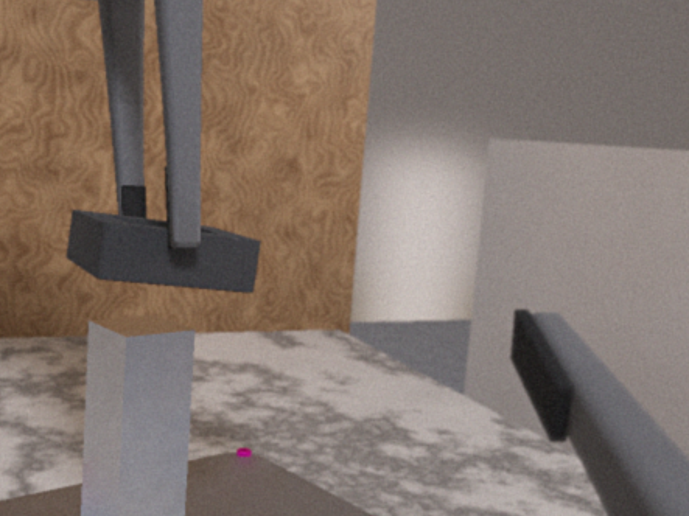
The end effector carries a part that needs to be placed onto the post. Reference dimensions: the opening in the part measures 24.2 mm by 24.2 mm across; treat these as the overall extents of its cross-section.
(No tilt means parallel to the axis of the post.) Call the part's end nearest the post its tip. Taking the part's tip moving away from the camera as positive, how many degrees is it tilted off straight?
-3.2°
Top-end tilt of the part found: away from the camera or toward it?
The top end is tilted 3.2° away from the camera.
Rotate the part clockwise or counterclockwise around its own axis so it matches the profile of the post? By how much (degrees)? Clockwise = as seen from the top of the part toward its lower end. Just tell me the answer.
14.7° counterclockwise
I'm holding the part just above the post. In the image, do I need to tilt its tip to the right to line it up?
Yes
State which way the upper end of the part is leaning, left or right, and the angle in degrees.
Right, 4.9 degrees
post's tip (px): (141, 325)
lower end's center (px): (156, 275)
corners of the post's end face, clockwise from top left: (88, 320), (155, 314), (195, 330), (126, 337)
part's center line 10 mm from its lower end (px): (161, 239)
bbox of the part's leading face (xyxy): [64, 257, 255, 294]
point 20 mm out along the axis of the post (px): (145, 252)
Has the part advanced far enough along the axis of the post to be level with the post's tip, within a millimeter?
no
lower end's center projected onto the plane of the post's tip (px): (154, 323)
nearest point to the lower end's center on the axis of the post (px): (144, 275)
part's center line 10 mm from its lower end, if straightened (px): (158, 238)
